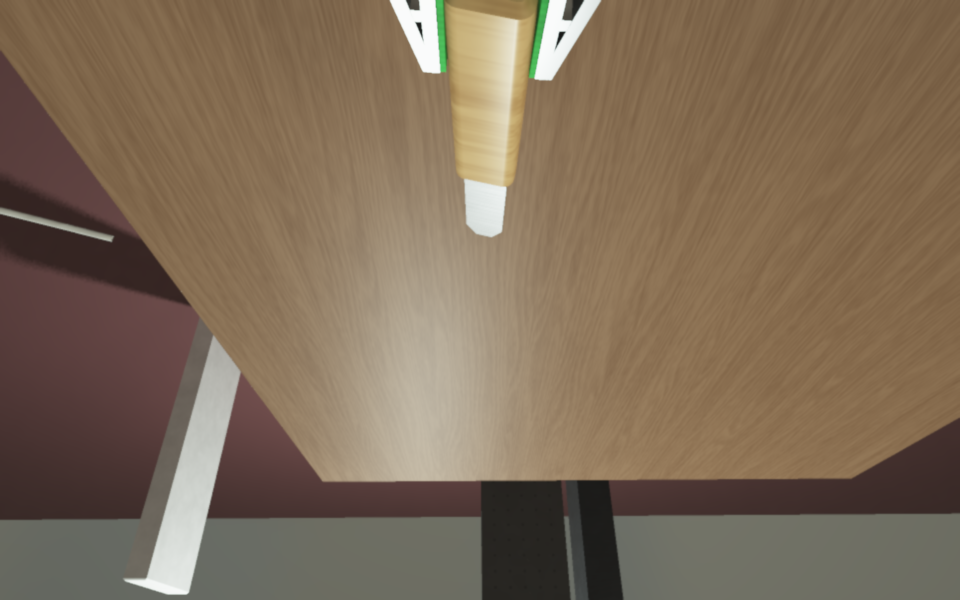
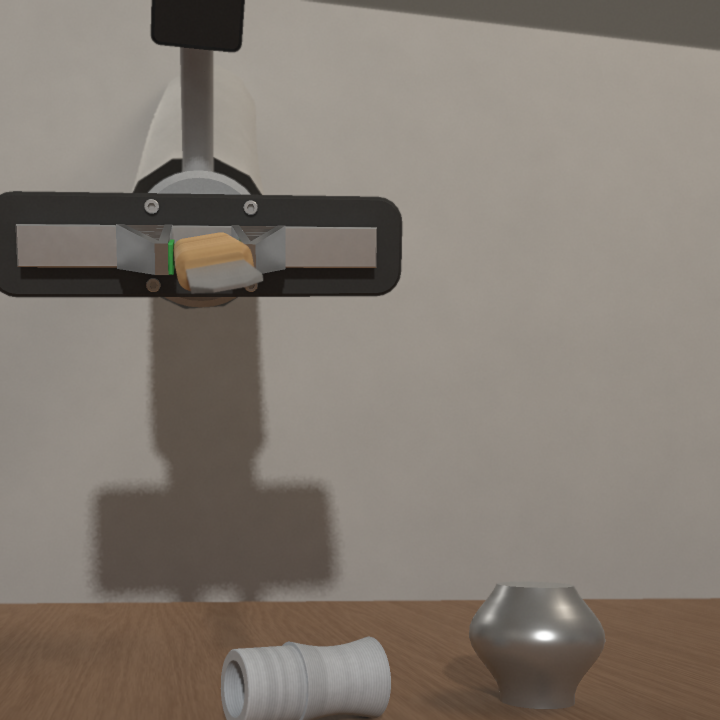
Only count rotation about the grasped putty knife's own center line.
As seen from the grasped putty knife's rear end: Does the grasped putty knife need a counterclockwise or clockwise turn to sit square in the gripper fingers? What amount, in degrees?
Counterclockwise, 10 deg
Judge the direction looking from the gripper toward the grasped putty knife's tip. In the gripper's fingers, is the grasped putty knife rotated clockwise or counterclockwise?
Clockwise
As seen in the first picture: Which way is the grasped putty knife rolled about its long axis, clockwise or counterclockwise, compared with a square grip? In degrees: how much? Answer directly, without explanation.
Clockwise, 10 deg
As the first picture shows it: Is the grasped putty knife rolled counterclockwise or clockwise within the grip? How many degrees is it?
Clockwise, 10 deg
